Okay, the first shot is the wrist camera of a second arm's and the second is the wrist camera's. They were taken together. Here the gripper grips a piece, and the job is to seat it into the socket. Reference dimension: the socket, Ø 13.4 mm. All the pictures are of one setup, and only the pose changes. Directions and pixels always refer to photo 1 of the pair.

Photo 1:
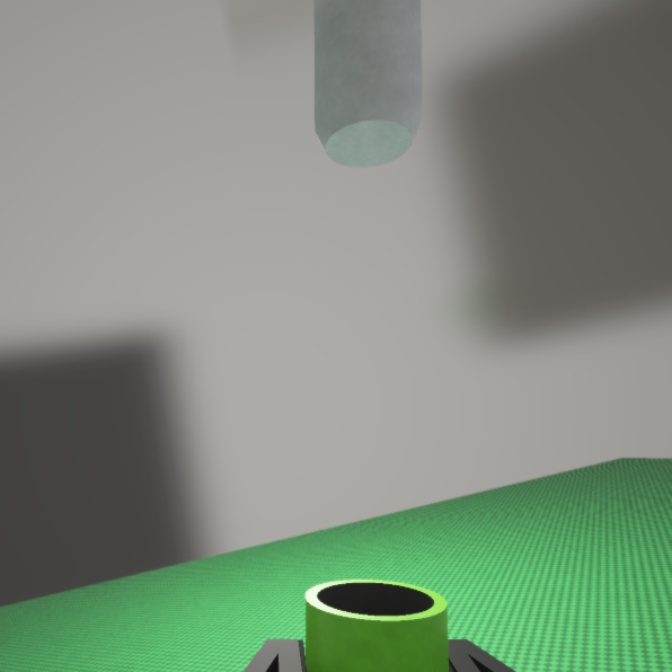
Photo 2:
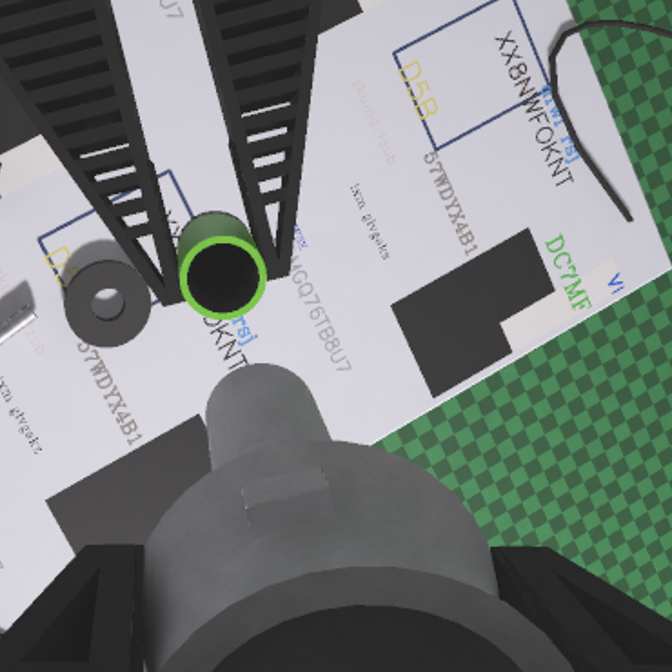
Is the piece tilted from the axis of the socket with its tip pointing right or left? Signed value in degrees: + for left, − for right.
0

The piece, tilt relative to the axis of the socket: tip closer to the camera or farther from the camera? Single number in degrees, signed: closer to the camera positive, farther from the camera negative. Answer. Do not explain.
0

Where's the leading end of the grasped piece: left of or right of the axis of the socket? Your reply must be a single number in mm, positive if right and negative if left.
0.0

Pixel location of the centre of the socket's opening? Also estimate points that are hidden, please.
[374, 597]

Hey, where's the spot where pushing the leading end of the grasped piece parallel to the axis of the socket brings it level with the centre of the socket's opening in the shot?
[374, 597]

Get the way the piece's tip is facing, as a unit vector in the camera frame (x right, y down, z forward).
[0.00, 1.00, -0.07]

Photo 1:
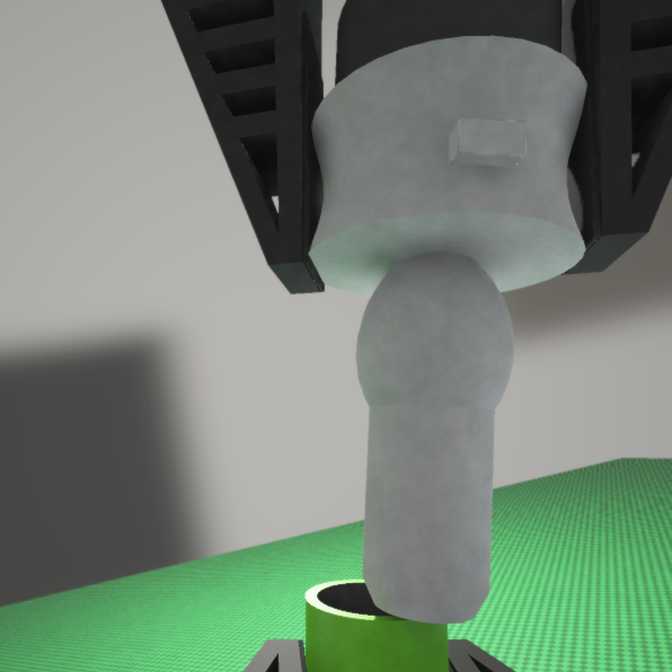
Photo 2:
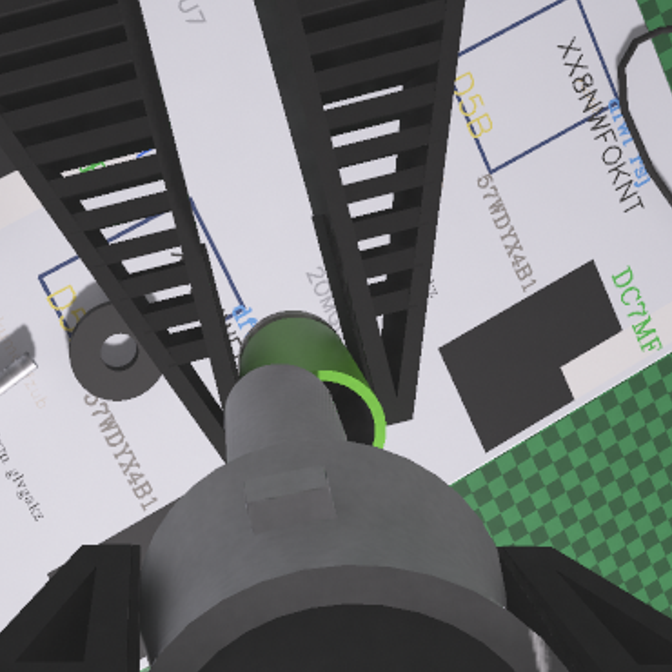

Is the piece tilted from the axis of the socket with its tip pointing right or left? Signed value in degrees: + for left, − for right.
3

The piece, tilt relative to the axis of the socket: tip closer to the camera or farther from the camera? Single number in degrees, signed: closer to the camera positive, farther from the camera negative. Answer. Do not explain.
0

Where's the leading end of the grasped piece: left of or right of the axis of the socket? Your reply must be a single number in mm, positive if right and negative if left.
5.3

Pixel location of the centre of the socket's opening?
[374, 597]

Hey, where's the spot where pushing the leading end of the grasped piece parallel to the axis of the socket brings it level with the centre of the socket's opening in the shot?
[423, 610]

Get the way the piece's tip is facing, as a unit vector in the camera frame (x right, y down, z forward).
[-0.05, 1.00, -0.05]

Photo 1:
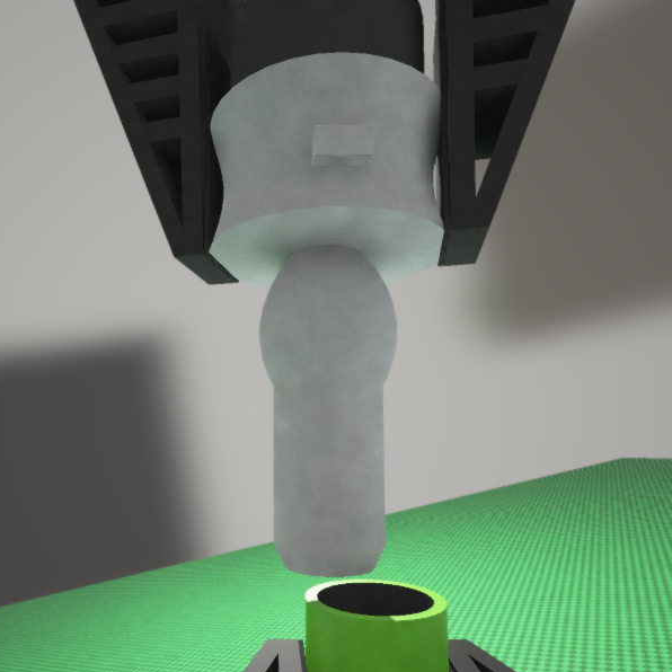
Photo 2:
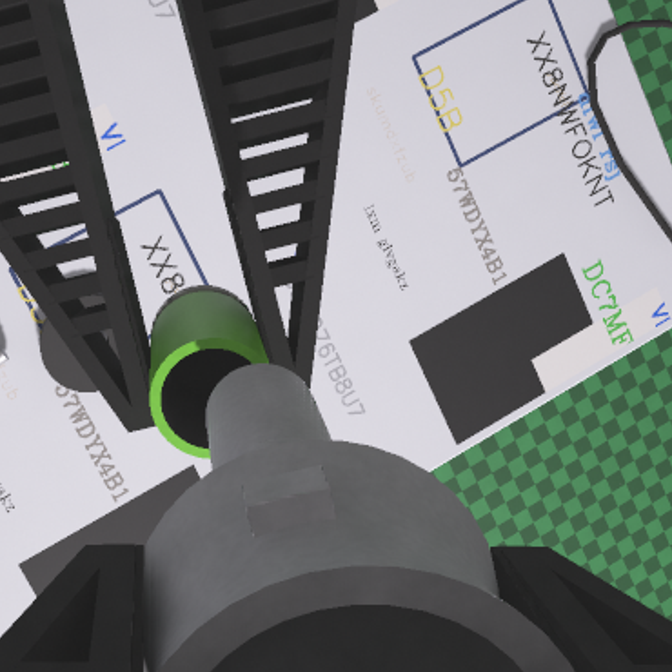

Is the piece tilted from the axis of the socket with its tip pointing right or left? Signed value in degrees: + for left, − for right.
0

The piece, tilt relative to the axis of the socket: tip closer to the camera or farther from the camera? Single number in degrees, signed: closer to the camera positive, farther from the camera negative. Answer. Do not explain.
0

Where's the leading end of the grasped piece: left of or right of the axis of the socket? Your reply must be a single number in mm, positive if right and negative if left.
-5.2

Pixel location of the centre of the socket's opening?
[374, 597]

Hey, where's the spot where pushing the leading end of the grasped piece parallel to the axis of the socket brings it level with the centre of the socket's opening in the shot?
[329, 595]

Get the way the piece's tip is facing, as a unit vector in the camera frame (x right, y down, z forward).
[0.00, 1.00, -0.07]
